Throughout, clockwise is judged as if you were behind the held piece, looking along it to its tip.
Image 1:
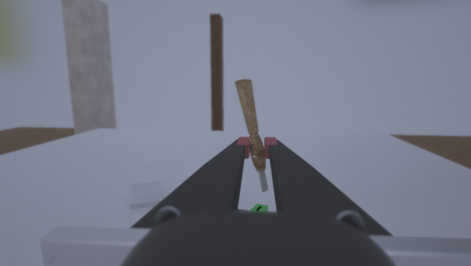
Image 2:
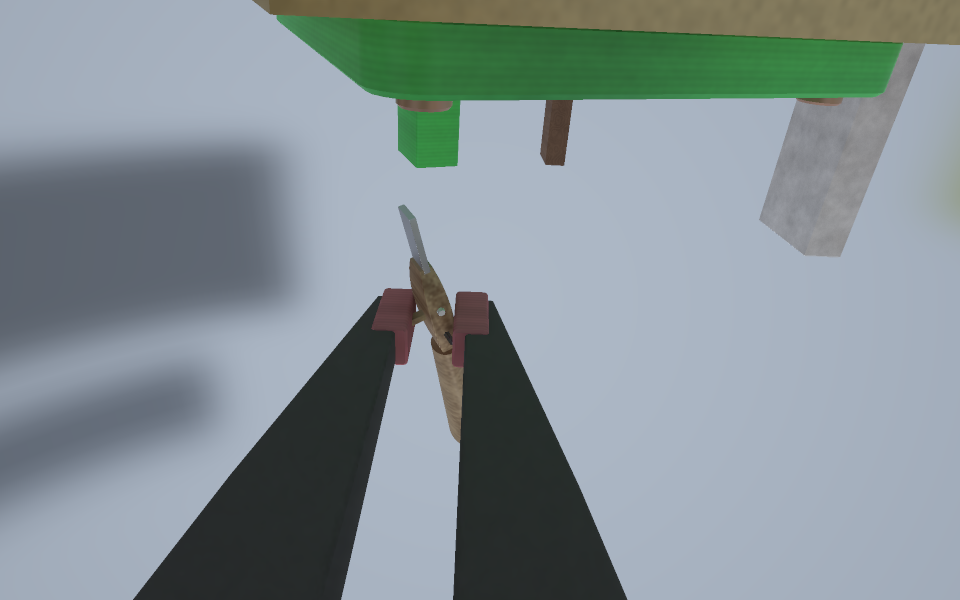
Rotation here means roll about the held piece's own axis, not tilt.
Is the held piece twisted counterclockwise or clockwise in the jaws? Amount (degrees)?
clockwise, 28°
